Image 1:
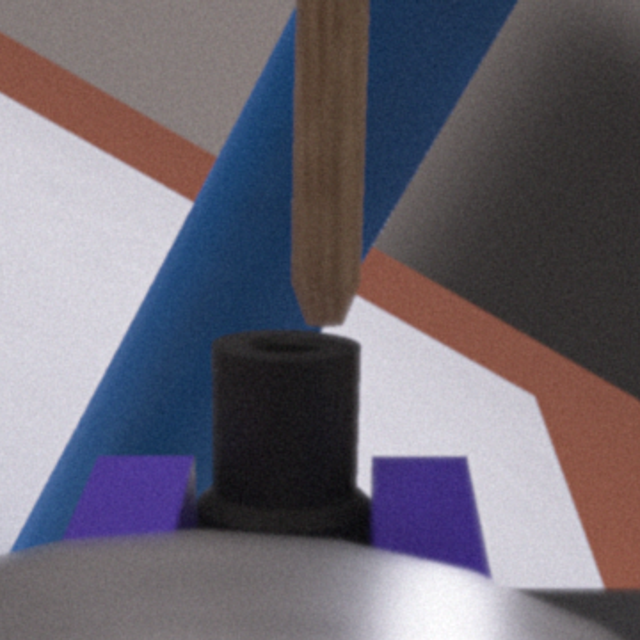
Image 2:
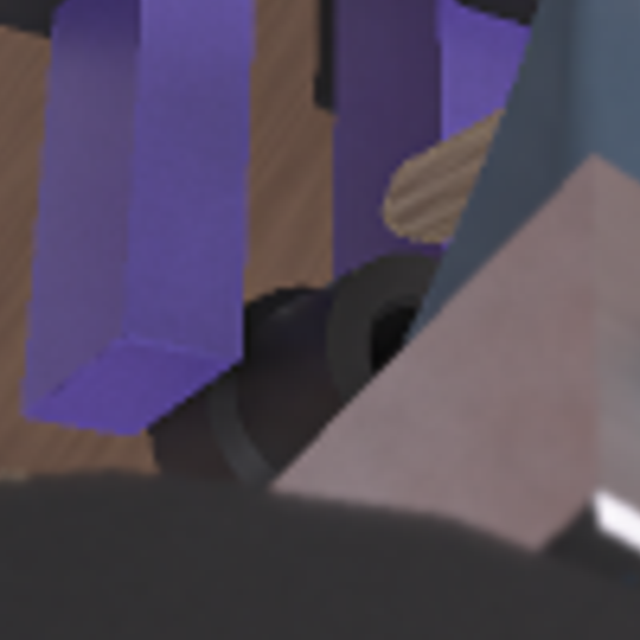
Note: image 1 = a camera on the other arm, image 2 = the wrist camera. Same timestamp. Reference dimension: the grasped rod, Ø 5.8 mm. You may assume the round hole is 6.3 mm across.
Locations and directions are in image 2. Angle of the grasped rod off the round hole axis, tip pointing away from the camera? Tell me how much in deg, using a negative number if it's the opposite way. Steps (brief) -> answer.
If it were straight, the grasped rod would be seen about 34° from end-on
It's seen about 33° from end-on
Its rear end leans 34 - 33 = 1° closer to the camera, so its tip points farther from the camera
Answer: 1
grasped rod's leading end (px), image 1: [324, 323]
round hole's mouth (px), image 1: [286, 344]
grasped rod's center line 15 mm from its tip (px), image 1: [329, 141]
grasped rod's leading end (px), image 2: [403, 213]
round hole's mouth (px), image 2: [417, 350]
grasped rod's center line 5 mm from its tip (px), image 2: [440, 193]
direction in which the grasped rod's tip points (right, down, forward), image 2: [-0.54, 0.33, 0.77]
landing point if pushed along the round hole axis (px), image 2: [377, 227]
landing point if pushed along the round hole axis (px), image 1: [324, 364]
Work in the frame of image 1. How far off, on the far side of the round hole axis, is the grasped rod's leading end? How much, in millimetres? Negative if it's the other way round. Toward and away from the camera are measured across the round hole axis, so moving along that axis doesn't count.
-8.1
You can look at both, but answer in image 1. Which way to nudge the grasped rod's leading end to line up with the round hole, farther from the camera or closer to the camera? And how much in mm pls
8.1 mm farther
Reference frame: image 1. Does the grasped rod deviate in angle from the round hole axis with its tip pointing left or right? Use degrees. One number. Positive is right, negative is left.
0
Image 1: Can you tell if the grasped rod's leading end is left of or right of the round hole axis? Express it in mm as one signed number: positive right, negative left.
3.3
